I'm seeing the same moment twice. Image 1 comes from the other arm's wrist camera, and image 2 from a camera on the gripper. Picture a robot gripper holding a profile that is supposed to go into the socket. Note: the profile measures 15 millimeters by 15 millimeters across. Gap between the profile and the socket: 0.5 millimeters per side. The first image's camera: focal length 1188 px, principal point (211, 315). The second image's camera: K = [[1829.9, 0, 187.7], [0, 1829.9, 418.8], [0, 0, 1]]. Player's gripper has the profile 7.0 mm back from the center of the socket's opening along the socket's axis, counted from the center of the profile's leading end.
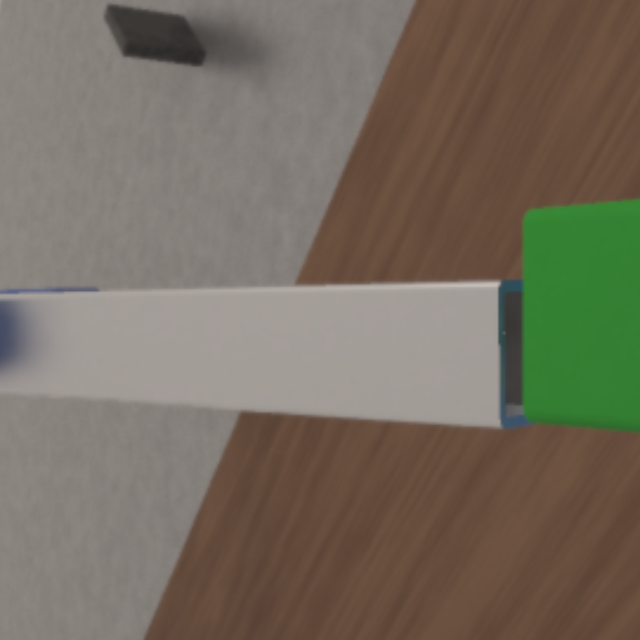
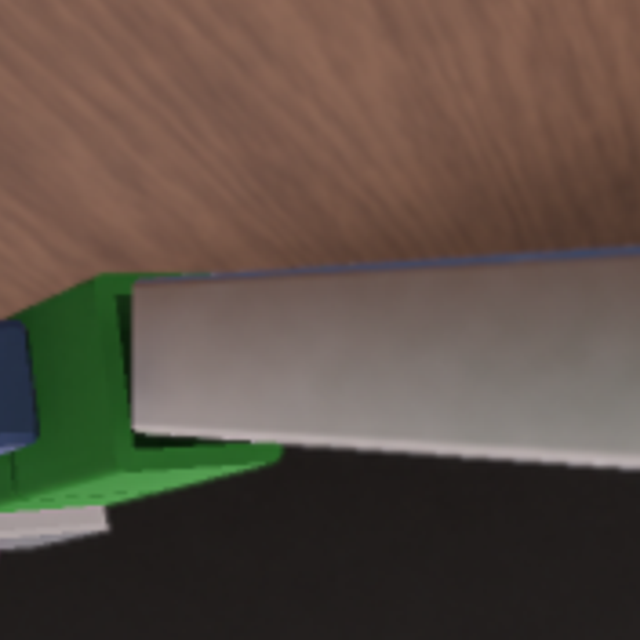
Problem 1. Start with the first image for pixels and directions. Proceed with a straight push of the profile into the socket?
No. Swing the profile's rear end 11 deg farther from the camera, pivoting on its leading end. Shift the profile 3.8 mm up in the image. Then guide it straight in.
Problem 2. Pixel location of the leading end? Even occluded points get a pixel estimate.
(535, 351)
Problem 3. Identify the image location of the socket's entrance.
(591, 315)
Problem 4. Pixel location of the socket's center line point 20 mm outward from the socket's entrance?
(443, 315)
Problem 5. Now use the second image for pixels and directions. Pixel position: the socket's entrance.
(190, 369)
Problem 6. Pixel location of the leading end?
(196, 355)
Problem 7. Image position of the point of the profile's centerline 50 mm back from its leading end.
(562, 356)
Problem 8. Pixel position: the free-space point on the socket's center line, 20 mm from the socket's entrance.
(305, 329)
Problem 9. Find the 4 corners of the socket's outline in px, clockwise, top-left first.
(114, 293), (243, 293), (263, 442), (133, 449)
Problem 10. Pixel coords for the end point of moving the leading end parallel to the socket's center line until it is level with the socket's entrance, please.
(159, 369)
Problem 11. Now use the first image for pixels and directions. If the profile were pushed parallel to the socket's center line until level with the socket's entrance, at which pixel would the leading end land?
(591, 353)
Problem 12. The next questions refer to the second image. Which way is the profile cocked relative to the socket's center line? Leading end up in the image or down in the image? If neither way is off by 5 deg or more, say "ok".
Up
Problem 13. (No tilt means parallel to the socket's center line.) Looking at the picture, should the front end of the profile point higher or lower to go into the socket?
lower
